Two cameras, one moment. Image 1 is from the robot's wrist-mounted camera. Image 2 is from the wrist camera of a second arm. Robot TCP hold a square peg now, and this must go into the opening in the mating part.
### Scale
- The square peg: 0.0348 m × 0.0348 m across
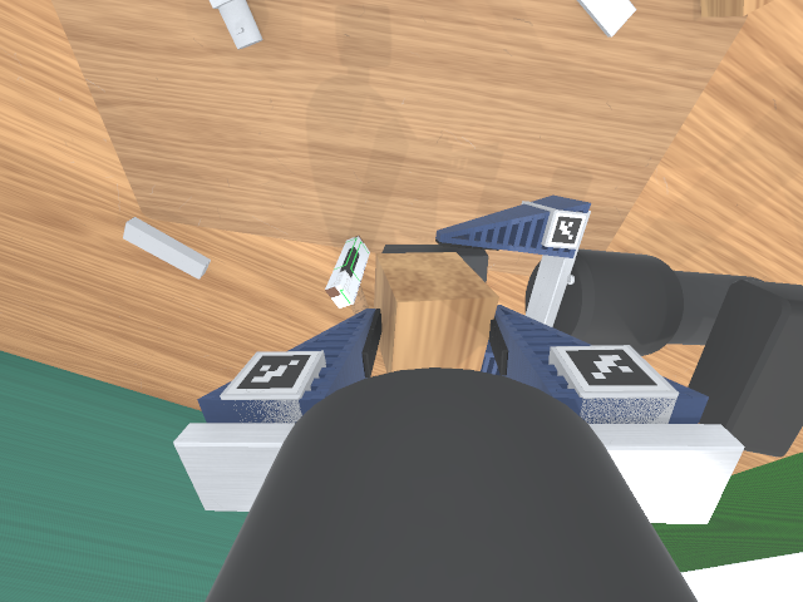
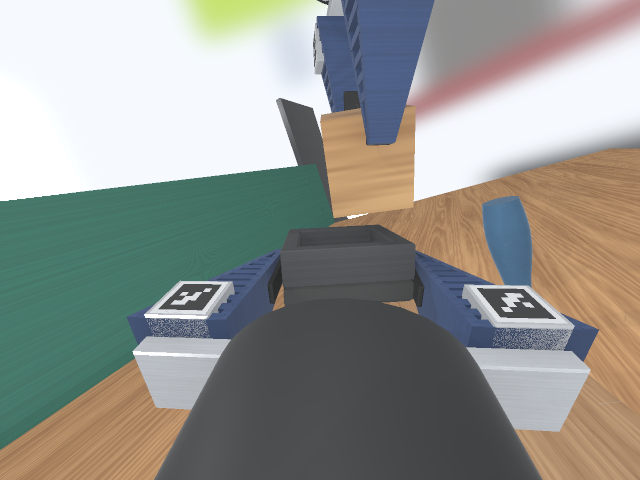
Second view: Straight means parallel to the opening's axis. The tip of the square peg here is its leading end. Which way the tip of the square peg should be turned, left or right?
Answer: It should be turned to the left.
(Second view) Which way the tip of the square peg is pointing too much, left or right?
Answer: It points too much to the right.
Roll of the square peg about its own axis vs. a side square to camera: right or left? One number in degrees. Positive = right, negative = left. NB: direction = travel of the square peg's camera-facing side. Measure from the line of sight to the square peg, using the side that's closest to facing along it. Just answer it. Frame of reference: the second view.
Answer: 7
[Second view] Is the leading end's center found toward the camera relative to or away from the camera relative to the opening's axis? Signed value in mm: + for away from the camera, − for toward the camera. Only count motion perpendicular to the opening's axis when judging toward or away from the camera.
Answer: 11.7
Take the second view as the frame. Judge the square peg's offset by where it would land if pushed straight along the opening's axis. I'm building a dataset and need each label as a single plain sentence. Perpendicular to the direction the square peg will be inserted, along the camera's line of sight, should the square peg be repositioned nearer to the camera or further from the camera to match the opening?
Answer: It should be repositioned nearer to the camera.
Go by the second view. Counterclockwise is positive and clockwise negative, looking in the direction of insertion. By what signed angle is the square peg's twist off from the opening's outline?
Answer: -5°
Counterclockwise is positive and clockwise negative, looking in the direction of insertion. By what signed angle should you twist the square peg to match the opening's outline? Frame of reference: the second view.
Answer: +5°
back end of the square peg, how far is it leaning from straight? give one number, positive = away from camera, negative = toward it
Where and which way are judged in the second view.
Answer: -18°
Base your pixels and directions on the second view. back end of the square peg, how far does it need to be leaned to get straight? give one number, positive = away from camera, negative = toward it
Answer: +18°
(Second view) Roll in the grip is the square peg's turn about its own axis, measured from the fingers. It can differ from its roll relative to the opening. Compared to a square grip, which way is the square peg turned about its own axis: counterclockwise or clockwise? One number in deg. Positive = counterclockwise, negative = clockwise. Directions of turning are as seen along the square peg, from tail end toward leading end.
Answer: -9
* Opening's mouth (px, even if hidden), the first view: [432, 305]
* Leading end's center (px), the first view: [413, 289]
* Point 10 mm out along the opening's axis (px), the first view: [433, 314]
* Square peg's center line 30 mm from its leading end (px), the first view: [434, 327]
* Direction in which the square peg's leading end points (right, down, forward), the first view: [-0.23, -0.50, 0.83]
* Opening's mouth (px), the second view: [340, 235]
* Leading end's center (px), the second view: [367, 198]
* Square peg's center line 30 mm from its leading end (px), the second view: [362, 134]
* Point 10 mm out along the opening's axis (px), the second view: [339, 213]
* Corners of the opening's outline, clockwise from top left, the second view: [301, 230], [370, 226], [391, 240], [299, 246]
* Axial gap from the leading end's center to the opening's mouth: 15.8 mm
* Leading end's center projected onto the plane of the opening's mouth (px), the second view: [367, 230]
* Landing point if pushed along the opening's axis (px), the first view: [414, 277]
